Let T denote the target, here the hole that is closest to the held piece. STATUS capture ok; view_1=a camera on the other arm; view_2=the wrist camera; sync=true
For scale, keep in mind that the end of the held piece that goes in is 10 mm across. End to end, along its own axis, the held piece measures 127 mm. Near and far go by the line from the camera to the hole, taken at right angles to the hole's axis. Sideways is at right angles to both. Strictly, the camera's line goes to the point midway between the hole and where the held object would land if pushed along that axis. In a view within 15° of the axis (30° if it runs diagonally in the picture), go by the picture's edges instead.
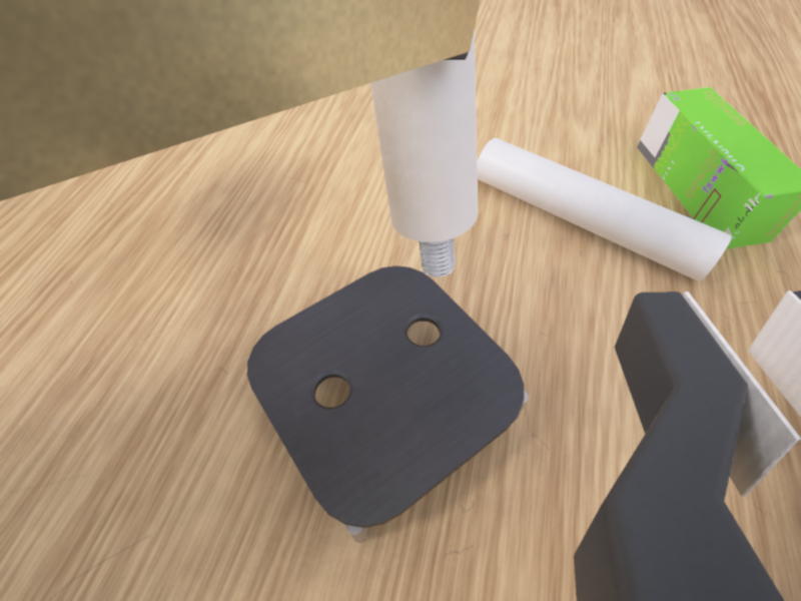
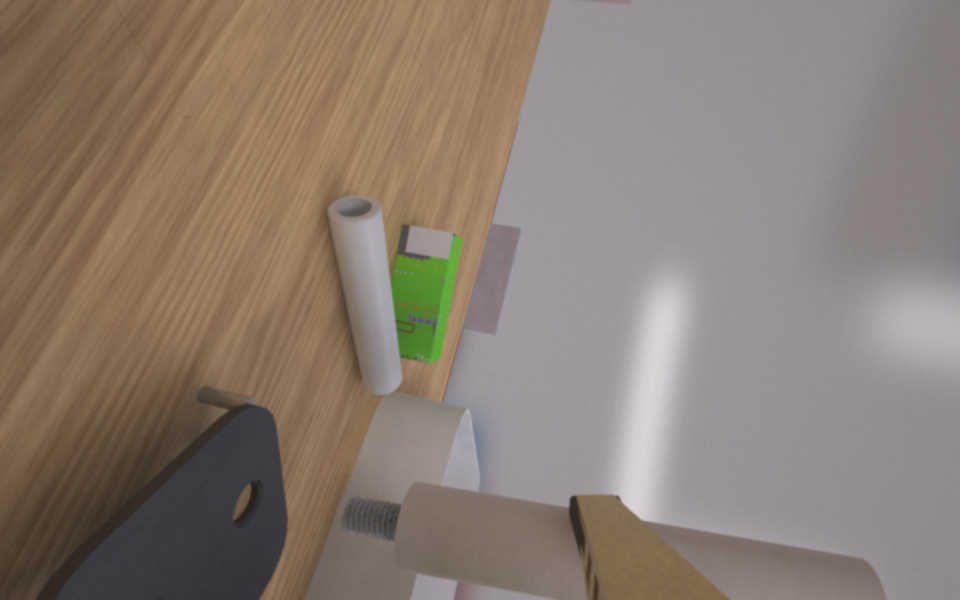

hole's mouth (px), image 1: [423, 329]
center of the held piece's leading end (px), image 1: [438, 266]
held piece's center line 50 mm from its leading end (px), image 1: [423, 95]
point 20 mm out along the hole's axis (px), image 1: [425, 295]
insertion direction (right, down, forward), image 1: [0.02, 0.59, 0.81]
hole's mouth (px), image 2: [248, 503]
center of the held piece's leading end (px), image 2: [349, 513]
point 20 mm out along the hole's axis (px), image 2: [311, 521]
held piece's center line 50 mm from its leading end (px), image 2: [521, 544]
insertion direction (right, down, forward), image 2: [-0.97, -0.18, 0.18]
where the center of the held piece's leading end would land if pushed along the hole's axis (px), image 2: [259, 488]
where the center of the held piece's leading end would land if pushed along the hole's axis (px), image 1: [434, 320]
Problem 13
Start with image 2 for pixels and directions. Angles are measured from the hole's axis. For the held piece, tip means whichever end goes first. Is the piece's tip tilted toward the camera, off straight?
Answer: No.
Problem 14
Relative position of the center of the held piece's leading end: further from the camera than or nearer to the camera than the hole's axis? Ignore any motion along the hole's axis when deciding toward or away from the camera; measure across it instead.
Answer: further
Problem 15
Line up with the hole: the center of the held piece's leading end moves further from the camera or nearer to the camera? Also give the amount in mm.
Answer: nearer, 2 mm
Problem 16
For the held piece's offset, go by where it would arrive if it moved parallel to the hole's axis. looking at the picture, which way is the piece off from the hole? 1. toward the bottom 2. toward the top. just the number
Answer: 2
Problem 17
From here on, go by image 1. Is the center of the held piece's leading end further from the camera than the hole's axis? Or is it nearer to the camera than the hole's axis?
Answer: further
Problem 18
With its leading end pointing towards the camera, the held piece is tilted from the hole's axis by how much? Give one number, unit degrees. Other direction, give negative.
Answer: 6.4
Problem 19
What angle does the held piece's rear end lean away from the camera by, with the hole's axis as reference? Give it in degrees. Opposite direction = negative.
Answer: 6.4
